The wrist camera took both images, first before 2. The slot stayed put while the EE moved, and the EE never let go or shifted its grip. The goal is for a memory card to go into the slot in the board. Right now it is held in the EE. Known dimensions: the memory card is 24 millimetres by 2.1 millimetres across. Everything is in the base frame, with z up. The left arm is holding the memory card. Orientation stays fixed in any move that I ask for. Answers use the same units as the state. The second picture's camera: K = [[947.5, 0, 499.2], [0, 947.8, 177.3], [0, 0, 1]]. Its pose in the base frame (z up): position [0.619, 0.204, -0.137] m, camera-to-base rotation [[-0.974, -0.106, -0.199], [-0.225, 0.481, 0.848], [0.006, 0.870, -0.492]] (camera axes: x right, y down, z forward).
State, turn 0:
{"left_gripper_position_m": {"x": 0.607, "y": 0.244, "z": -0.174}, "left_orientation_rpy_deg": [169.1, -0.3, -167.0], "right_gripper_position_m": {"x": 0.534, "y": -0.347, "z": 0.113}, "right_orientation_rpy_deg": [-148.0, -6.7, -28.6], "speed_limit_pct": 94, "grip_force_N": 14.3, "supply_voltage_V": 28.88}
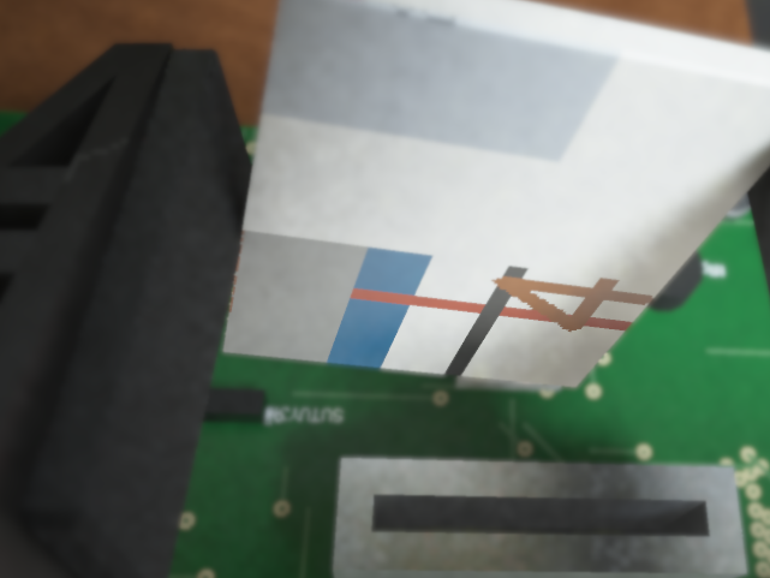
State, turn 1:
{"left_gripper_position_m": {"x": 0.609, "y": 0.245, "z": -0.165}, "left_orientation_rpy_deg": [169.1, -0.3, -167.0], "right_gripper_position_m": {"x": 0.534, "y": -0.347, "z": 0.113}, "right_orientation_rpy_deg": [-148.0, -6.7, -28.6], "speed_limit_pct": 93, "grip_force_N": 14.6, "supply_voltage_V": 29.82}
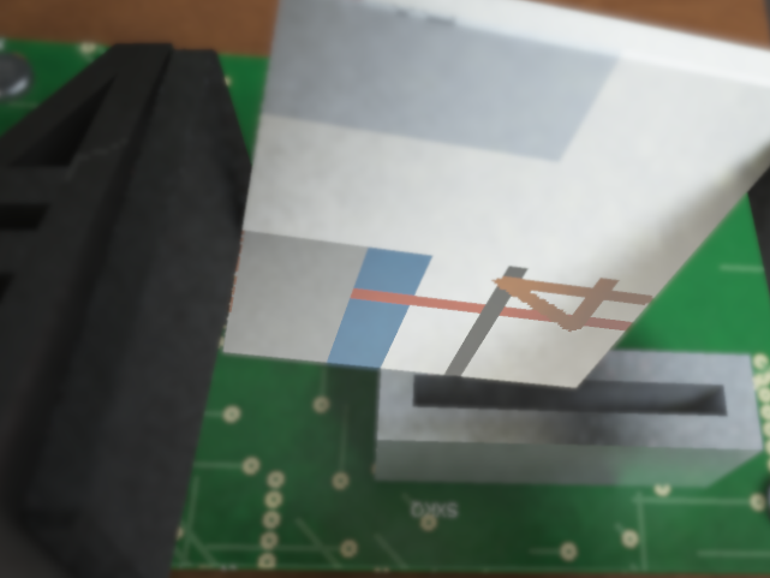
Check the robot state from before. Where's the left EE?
{"x": 0.609, "y": 0.245, "z": -0.165}
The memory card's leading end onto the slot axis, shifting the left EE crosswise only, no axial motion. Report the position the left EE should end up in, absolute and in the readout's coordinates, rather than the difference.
{"x": 0.596, "y": 0.244, "z": -0.165}
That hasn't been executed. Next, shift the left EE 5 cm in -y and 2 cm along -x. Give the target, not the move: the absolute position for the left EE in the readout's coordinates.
{"x": 0.589, "y": 0.195, "z": -0.165}
